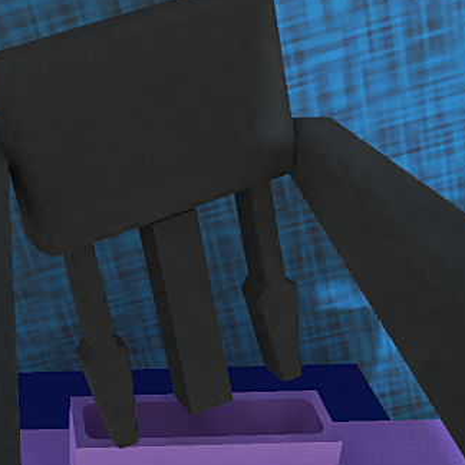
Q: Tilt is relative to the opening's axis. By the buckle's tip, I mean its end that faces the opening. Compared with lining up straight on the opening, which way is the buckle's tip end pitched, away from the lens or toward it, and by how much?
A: Toward the lens, 4°
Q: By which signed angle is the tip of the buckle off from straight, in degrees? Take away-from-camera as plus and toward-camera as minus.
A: -4°
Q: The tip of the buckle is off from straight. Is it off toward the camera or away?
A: toward
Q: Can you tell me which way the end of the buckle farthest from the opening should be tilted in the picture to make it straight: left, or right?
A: Right
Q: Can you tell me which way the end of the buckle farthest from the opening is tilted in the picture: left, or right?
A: Left
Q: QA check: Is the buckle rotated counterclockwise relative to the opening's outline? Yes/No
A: Yes
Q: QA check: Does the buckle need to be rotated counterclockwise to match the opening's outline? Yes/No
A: No
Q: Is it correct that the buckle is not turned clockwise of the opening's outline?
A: Yes
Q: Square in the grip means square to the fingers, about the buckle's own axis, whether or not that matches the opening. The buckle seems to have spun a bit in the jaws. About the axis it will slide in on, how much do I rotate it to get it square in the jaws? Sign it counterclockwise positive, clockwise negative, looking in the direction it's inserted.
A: -15°
